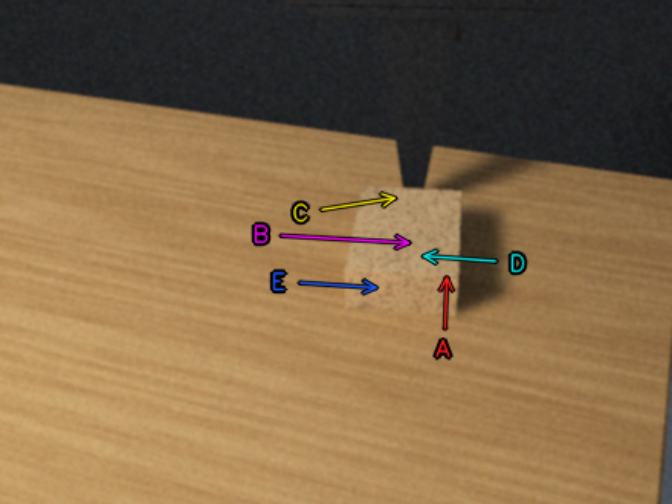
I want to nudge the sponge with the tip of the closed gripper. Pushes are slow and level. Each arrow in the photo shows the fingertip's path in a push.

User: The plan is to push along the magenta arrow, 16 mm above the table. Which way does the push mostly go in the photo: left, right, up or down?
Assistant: right

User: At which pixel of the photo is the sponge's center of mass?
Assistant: (406, 246)

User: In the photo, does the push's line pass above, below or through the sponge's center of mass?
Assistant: Through it

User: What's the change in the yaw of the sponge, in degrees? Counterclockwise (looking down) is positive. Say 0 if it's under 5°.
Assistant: 0
